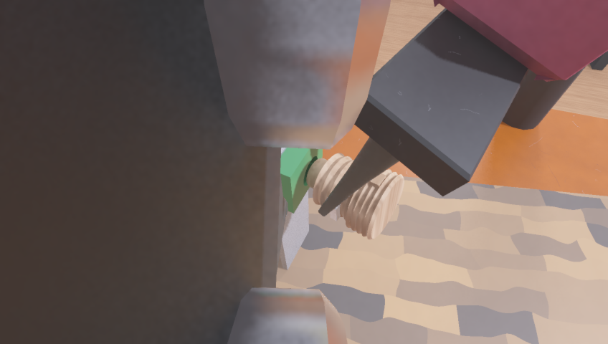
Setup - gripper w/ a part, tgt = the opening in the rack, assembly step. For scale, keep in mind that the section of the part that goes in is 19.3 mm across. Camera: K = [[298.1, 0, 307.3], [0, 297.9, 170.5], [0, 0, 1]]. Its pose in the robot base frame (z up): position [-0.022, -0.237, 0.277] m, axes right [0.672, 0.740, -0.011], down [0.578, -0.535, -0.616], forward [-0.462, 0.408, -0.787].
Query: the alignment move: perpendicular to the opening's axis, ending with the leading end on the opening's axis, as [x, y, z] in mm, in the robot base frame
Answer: [-1.2, 3.1, -5.5]
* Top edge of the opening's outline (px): (316, 156)
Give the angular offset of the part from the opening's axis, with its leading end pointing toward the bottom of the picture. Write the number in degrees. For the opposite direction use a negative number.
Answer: -5.2
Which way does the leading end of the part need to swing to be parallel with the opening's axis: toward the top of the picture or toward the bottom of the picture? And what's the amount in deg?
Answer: Down, 5.2°
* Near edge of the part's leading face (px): (309, 169)
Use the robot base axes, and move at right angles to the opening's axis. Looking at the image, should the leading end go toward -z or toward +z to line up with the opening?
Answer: -z
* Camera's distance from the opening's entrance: 18.9 cm
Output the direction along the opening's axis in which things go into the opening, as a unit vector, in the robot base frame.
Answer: [-0.93, -0.36, 0.00]
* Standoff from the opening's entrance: 5.0 mm
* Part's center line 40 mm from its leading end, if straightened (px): (378, 196)
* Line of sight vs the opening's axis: 74.1°
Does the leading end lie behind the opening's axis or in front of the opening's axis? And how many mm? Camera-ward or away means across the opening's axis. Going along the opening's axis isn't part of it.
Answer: Unclear from this view: probably between 14.0 mm in front and 4.0 mm in front. A closer look or another angle would help.
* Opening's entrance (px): (310, 171)
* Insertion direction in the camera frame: [-0.89, -0.35, 0.28]
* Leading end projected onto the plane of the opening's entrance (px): (308, 169)
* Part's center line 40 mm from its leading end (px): (374, 201)
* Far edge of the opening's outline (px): (314, 172)
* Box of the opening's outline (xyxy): [303, 156, 317, 185]
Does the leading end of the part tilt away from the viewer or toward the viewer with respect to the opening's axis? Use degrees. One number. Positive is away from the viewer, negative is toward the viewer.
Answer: 11.7
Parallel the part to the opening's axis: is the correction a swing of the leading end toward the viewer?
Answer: Yes
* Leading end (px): (315, 172)
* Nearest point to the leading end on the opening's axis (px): (317, 173)
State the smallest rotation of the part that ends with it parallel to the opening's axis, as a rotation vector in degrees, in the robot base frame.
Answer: [-2, 6, 11]
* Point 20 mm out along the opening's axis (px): (339, 182)
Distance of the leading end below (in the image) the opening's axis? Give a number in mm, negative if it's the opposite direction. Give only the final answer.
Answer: -0.5
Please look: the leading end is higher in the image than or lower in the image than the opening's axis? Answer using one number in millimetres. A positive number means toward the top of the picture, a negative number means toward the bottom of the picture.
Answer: 0.5
